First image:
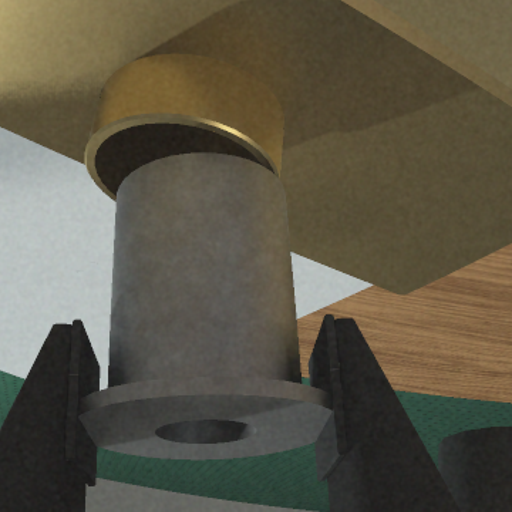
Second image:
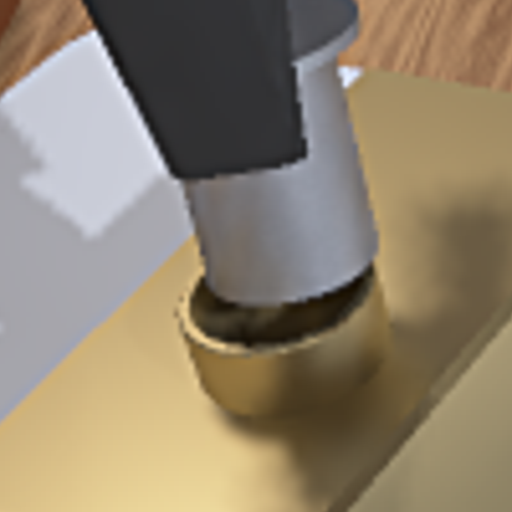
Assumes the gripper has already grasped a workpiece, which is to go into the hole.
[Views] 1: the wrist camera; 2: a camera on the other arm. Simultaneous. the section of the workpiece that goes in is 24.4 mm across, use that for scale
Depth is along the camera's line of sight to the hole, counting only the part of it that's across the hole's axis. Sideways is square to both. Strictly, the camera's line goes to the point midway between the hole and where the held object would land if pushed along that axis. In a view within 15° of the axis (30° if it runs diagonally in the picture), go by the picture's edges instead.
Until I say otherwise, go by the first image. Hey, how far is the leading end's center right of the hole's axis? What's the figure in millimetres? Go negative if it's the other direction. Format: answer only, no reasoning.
3.5

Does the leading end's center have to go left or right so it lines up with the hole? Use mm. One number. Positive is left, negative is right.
3.5
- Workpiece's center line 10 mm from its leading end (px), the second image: (277,195)
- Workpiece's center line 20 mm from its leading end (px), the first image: (203,331)
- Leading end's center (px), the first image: (200,201)
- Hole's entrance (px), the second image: (275,288)
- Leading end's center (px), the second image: (293,260)
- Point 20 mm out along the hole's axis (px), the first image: (157,304)

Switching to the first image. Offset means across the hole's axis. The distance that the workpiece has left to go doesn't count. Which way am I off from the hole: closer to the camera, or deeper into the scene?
Deeper into the scene.

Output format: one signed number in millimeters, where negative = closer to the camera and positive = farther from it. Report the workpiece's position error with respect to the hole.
2.4
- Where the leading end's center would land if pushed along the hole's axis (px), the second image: (297,271)

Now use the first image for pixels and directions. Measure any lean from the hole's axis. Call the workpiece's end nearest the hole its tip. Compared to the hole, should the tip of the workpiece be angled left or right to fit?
Right.

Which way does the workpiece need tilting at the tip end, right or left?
Right
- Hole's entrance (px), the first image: (180,177)

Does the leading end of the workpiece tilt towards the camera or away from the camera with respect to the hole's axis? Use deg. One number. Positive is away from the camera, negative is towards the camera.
1
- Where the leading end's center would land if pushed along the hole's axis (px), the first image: (202,190)

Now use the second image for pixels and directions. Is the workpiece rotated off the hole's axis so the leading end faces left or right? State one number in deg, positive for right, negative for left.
-2

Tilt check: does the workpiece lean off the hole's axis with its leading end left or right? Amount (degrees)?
2° left
